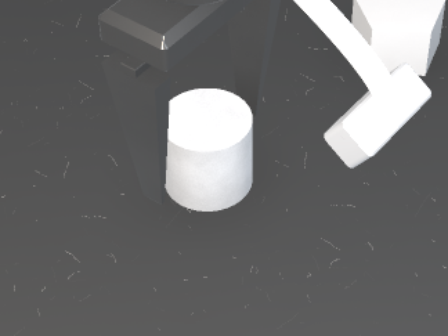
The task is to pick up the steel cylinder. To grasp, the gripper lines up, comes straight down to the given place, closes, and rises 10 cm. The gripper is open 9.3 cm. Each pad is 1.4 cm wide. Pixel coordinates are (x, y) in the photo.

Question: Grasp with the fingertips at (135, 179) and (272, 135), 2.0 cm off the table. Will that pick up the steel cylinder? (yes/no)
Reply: yes
